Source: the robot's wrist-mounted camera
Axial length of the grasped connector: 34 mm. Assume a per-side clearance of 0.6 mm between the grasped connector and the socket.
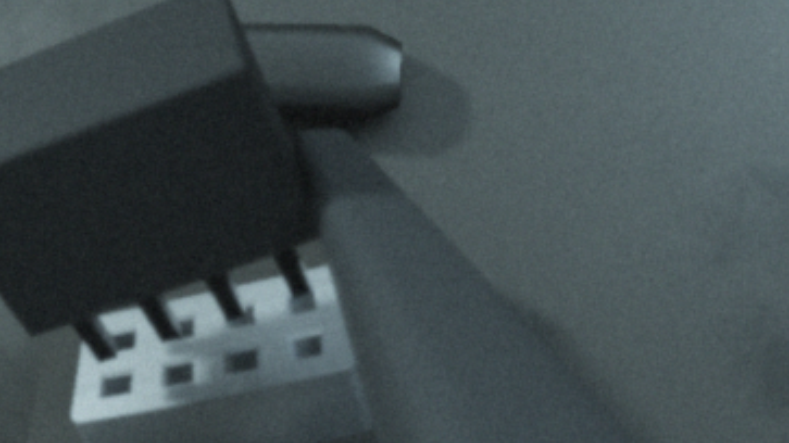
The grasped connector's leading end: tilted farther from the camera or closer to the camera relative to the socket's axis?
farther
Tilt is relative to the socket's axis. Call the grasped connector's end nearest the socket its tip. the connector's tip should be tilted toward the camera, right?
yes
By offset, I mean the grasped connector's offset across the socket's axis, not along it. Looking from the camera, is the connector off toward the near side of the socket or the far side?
Near side
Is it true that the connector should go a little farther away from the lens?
Yes
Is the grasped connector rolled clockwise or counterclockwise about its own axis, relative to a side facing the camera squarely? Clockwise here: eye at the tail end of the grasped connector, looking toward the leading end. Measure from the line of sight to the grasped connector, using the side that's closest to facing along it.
clockwise
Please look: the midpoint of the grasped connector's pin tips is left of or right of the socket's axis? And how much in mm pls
1 mm right
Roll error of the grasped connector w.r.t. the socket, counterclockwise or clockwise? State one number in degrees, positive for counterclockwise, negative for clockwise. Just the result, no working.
+5
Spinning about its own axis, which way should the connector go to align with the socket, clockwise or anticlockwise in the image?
It should go clockwise.
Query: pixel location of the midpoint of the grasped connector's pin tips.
(199, 297)
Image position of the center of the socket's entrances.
(210, 342)
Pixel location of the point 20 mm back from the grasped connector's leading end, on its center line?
(132, 180)
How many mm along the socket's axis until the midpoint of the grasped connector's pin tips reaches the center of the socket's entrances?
9 mm
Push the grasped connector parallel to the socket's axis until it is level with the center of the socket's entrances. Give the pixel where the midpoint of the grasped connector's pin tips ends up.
(219, 348)
